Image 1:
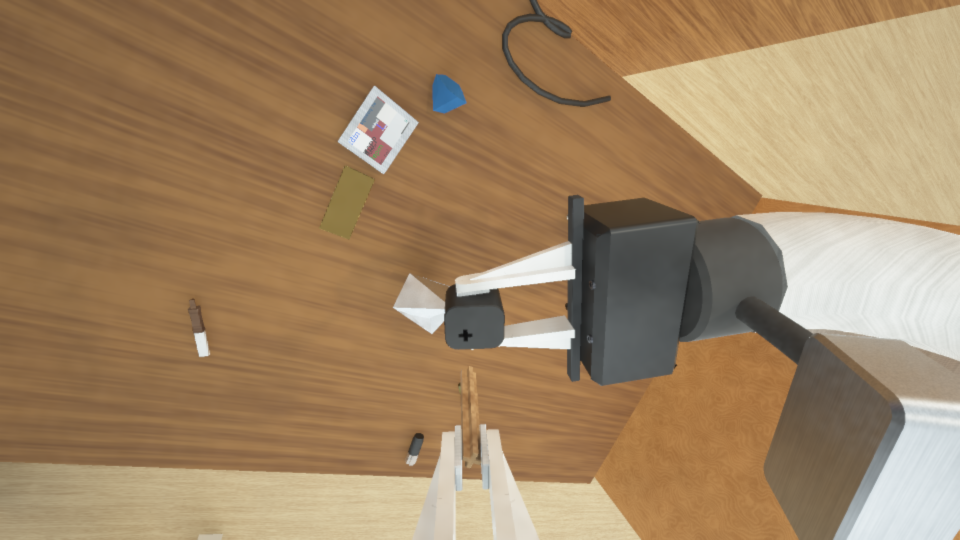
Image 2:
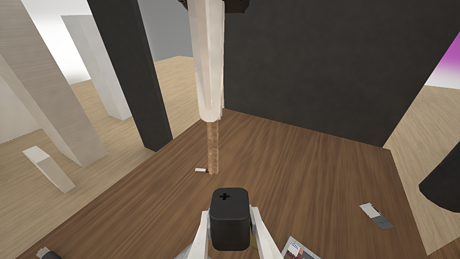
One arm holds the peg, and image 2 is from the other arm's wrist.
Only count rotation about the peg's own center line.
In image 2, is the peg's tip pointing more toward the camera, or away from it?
Away
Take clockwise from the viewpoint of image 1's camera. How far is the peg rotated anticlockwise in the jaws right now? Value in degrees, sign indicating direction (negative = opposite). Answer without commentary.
-24
